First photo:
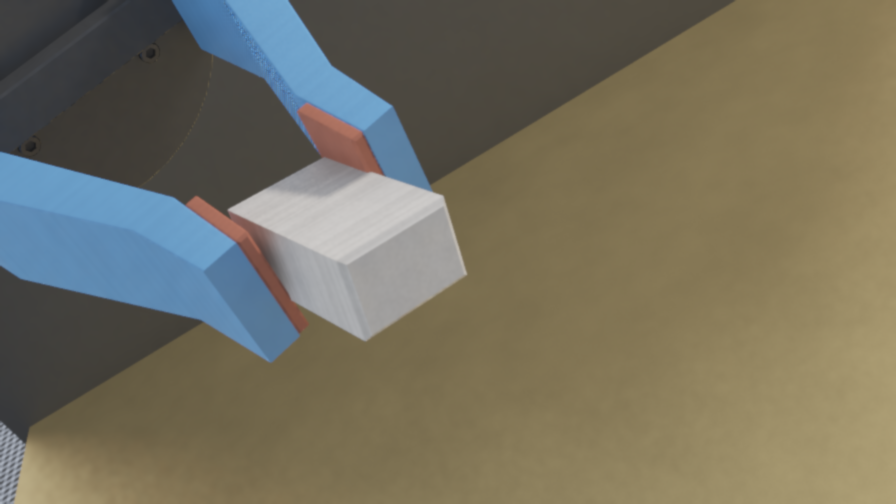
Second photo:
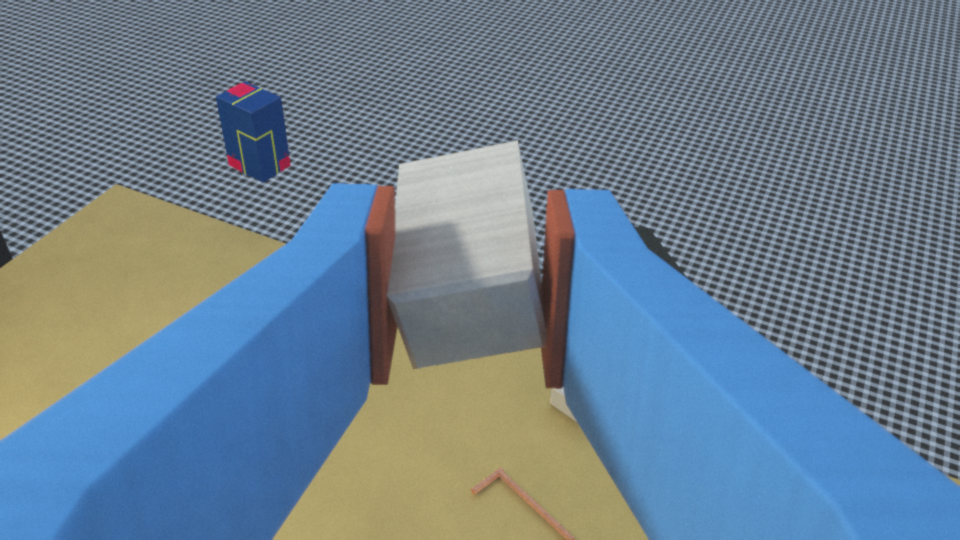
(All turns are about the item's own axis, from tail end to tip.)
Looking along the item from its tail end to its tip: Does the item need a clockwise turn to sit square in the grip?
Yes
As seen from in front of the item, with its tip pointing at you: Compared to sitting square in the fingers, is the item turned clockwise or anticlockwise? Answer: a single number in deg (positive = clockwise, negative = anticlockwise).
14
